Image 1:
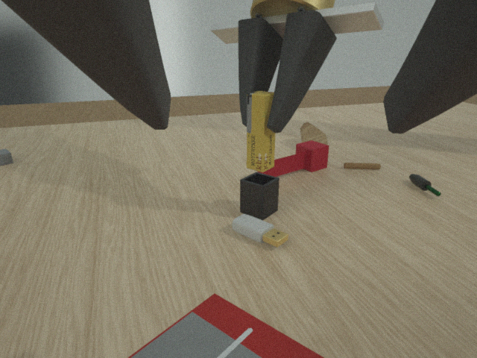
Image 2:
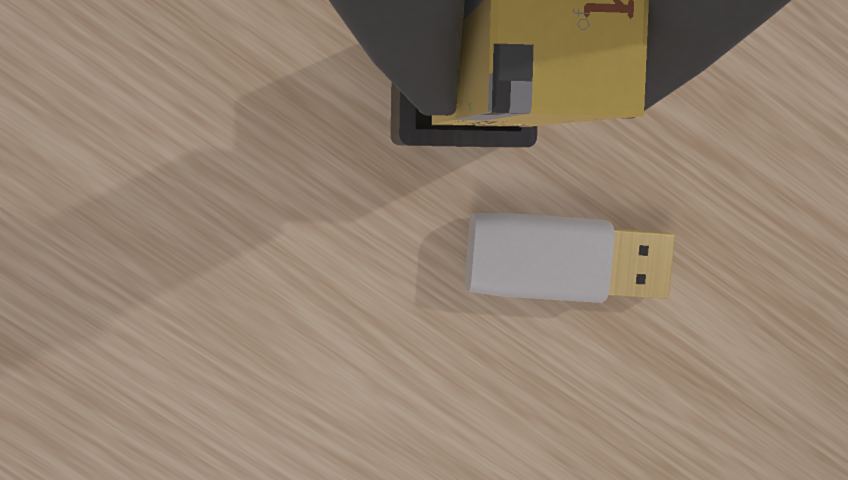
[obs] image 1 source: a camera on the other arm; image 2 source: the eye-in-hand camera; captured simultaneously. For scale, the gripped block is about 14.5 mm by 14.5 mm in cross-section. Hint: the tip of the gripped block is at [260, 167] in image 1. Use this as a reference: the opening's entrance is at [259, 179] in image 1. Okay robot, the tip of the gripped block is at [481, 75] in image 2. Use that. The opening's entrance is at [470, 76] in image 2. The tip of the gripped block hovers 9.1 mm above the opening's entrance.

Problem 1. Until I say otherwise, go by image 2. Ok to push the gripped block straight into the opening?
Yes. It's lined up and straight, so push it straight in.
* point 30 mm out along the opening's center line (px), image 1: [260, 139]
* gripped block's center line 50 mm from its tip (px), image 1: [262, 98]
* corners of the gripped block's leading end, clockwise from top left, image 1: [247, 168], [258, 163], [272, 167], [262, 172]
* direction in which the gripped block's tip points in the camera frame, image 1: [0.00, 0.93, 0.38]
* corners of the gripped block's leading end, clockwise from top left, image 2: [437, 27], [528, 30], [525, 122], [435, 120]
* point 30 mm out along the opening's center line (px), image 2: [502, 58]
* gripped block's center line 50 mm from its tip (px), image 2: [561, 37]
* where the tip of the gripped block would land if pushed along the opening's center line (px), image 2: [473, 79]
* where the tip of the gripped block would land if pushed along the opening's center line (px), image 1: [260, 179]
